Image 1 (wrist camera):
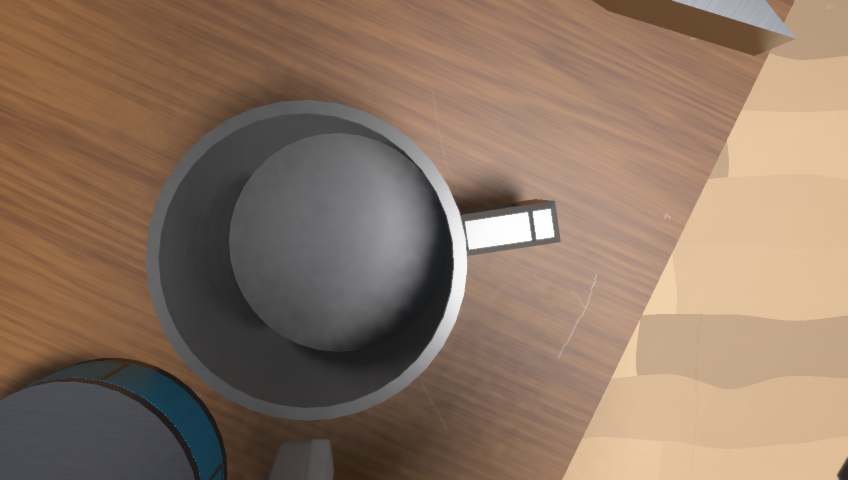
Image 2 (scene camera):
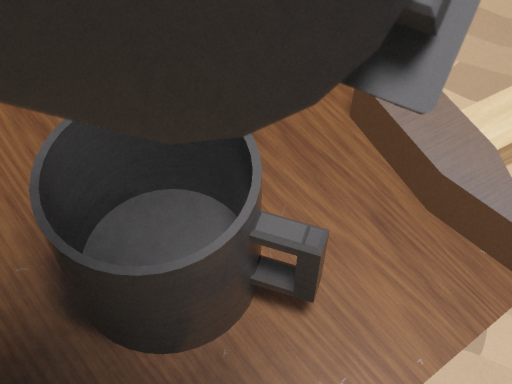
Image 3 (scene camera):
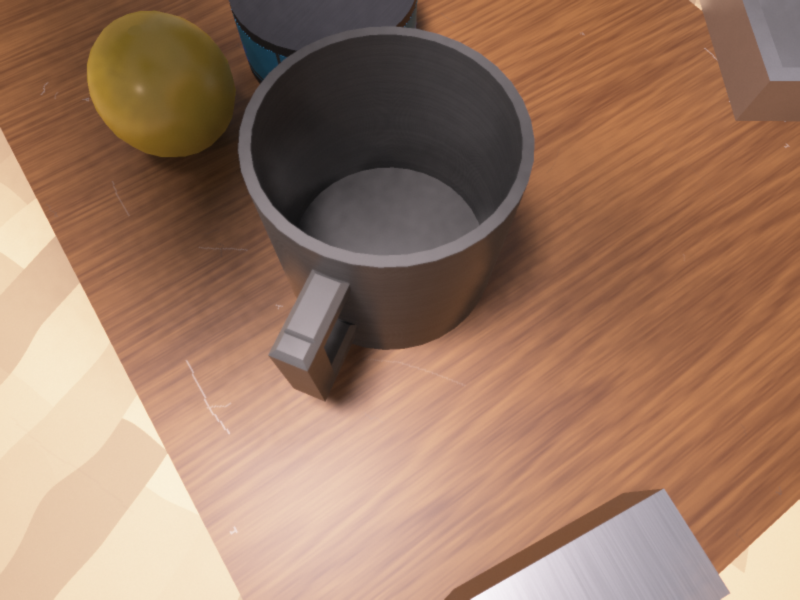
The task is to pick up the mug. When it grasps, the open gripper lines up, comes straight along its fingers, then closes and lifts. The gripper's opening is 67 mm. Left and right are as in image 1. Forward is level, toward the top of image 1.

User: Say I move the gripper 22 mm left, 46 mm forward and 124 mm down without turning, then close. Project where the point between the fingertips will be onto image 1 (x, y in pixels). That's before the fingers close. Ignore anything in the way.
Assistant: (424, 150)

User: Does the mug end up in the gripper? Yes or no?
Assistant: Yes
